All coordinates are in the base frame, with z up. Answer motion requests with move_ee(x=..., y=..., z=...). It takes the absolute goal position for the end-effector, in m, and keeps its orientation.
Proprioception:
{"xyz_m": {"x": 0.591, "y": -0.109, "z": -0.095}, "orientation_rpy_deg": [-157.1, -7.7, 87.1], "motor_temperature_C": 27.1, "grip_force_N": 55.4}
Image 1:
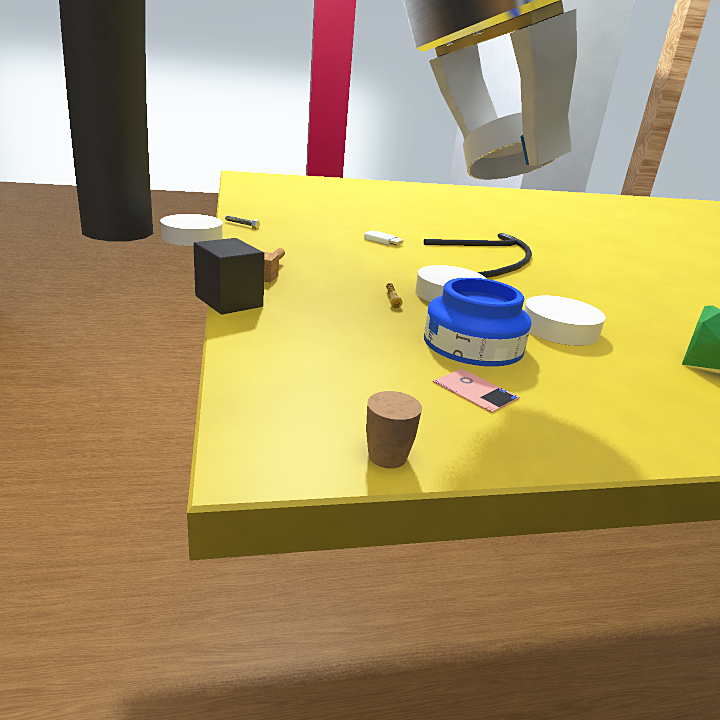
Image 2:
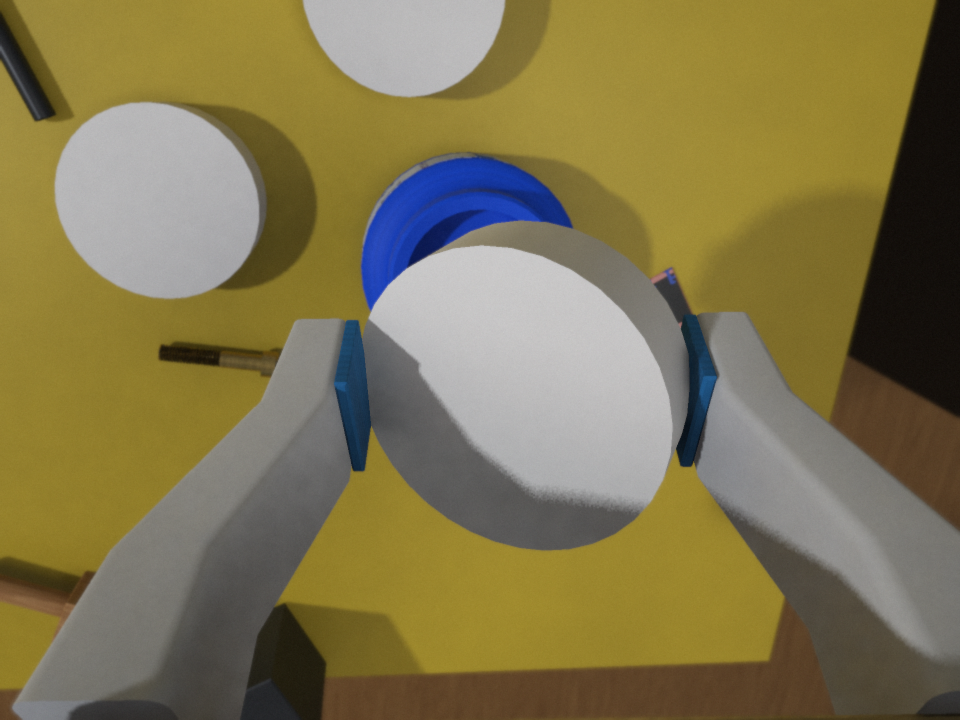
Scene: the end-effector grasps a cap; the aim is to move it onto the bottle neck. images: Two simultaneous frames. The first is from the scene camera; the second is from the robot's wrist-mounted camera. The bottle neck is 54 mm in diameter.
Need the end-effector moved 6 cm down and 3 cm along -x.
move_ee(x=0.561, y=-0.109, z=-0.155)
